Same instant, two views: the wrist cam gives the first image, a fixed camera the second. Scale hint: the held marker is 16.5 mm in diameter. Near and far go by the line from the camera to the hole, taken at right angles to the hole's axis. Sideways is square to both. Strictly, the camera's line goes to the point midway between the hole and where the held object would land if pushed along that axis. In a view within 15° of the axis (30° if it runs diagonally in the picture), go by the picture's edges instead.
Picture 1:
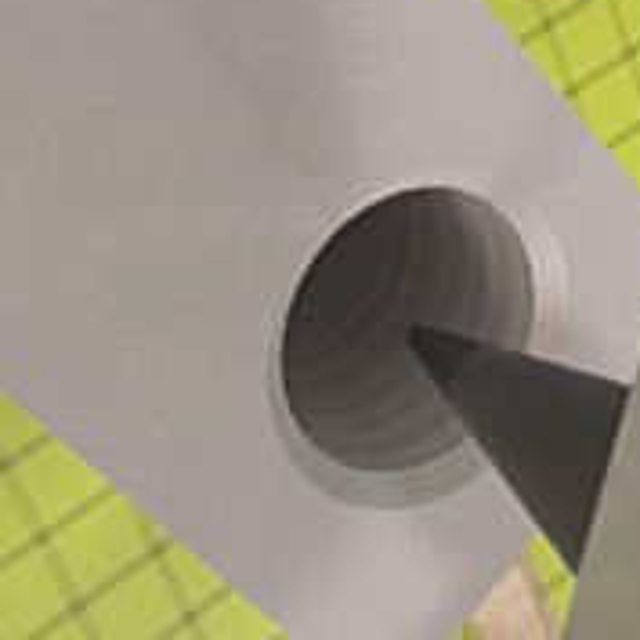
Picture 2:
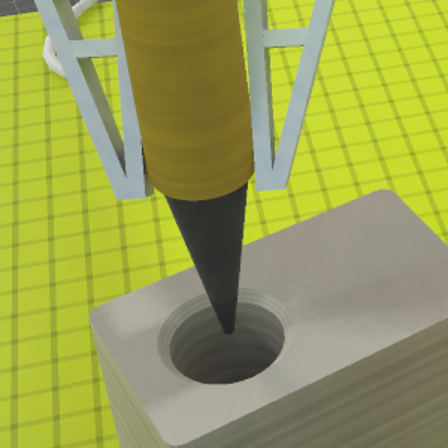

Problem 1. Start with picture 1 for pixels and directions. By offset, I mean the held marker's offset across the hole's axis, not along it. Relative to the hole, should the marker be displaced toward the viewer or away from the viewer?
Away from the viewer
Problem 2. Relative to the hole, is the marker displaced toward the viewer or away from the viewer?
Toward the viewer
